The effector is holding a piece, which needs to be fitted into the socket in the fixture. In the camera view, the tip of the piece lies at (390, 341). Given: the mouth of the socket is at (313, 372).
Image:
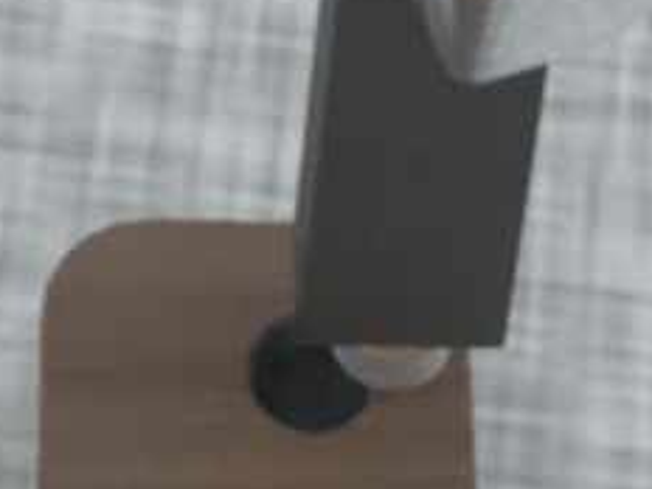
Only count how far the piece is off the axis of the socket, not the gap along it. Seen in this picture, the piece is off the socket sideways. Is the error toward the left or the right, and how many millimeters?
Toward the right, 4.4 mm
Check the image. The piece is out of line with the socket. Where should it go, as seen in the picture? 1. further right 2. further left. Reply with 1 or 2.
2
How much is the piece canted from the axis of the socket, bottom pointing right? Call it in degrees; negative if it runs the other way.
+1.4
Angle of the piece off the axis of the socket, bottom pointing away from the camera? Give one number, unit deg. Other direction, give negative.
-10.0
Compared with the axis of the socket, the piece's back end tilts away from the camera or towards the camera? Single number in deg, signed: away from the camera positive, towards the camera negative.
+10.0
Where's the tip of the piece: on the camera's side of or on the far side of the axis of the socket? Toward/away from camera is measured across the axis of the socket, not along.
far side
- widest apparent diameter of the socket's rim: 123 px
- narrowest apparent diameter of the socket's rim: 113 px
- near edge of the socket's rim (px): (304, 429)
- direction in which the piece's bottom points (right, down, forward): [-0.12, 0.40, 0.91]
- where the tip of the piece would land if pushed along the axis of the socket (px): (388, 349)
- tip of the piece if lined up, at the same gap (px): (313, 365)
